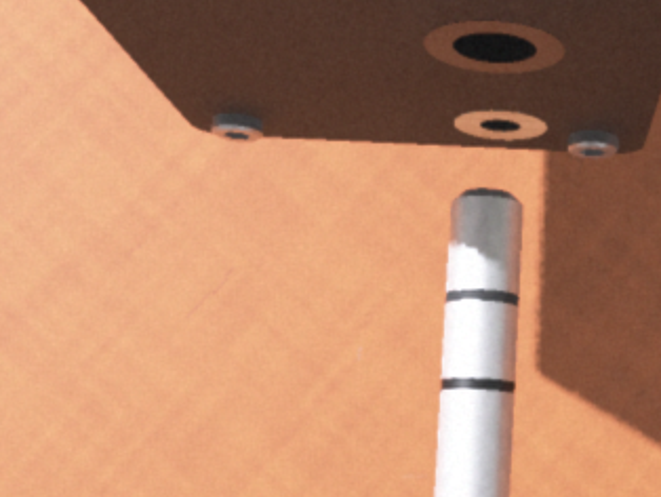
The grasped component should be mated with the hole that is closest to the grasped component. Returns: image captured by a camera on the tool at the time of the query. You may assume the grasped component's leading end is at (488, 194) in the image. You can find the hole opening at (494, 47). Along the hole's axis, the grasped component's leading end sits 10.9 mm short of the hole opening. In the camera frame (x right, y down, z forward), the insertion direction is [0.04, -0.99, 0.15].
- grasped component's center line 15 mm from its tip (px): (479, 363)
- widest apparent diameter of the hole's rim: 84 px
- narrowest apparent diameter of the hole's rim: 31 px
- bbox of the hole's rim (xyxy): [452, 31, 536, 62]
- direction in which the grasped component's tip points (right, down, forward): [0.04, -0.99, 0.15]
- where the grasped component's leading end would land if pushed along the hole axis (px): (494, 75)
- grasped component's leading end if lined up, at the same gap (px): (488, 174)
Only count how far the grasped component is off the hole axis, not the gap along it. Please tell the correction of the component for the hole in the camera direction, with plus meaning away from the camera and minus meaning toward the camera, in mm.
-6.8 mm
